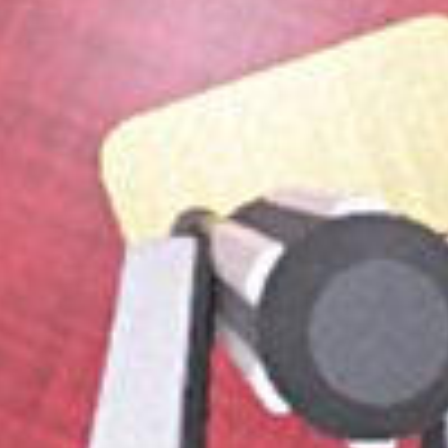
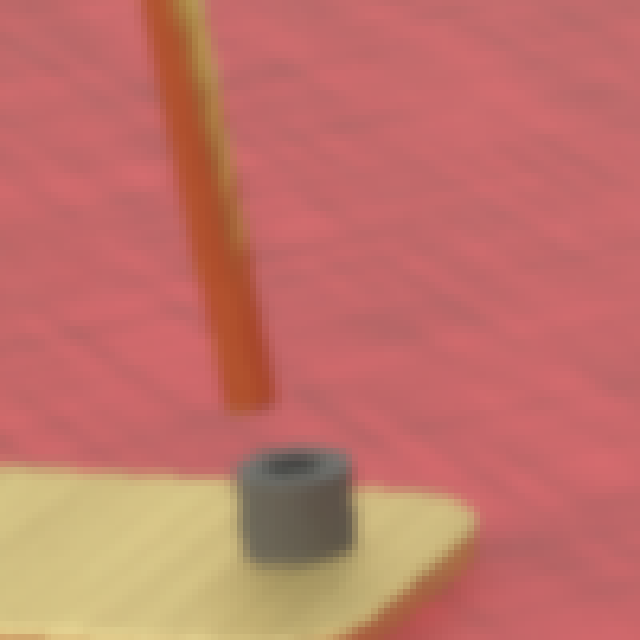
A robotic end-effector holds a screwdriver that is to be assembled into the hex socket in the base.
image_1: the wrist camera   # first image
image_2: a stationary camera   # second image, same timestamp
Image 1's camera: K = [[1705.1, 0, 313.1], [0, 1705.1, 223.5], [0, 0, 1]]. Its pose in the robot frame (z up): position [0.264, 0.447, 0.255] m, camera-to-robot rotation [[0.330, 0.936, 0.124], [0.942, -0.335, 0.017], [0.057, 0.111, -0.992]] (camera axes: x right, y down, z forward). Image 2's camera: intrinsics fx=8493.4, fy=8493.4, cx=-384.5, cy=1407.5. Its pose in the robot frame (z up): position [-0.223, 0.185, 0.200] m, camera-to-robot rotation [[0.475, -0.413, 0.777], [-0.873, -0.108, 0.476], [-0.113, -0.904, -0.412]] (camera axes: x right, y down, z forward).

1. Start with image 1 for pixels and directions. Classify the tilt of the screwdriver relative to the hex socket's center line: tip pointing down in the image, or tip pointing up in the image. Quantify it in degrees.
Down, 4°
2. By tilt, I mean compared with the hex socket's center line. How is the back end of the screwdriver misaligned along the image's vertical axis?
Tilted up
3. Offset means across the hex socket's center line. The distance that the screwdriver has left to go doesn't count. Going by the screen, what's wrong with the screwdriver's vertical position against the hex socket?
It's high
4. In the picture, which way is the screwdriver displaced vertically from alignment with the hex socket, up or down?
Up
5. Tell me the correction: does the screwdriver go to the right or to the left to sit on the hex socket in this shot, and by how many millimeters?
To the left, 1.8 millimeters
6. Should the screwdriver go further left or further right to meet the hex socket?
left
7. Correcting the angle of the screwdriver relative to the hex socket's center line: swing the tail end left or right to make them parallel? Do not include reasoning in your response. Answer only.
Left
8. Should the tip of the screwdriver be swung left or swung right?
It should be swung right.
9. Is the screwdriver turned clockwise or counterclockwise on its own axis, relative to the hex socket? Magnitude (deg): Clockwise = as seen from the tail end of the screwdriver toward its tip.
Hard to tell from this view: somewhere between 43° clockwise and 9° clockwise. A closer look or another angle would help.
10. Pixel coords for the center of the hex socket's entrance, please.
(197, 238)
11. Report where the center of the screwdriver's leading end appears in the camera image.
(209, 229)
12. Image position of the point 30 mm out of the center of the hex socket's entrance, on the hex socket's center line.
(195, 266)
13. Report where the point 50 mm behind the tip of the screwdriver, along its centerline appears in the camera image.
(244, 250)
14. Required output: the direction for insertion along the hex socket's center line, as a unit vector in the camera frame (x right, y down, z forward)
[-0.06, -0.11, 0.99]
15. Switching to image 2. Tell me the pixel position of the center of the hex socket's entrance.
(292, 465)
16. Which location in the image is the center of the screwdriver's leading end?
(251, 406)
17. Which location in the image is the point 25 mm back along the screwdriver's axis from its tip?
(183, 65)
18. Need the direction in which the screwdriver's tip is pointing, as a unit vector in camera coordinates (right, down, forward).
[0.22, 0.89, 0.39]
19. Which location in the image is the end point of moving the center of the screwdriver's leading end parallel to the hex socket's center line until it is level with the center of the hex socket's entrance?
(256, 468)
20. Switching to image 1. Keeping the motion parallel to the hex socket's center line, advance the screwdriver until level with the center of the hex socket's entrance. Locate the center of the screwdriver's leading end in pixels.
(210, 226)
